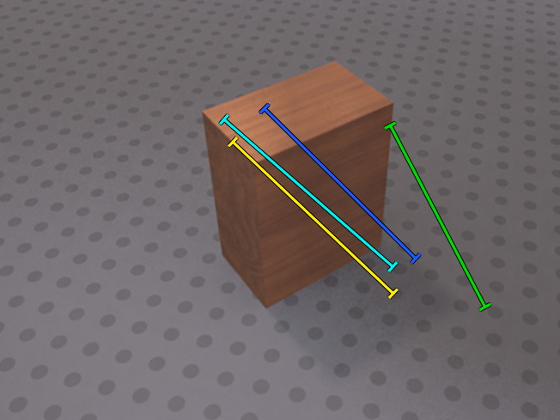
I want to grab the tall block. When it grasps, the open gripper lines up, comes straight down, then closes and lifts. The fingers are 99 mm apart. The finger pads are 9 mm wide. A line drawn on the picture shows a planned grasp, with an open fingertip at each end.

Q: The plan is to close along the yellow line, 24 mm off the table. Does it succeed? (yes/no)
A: yes
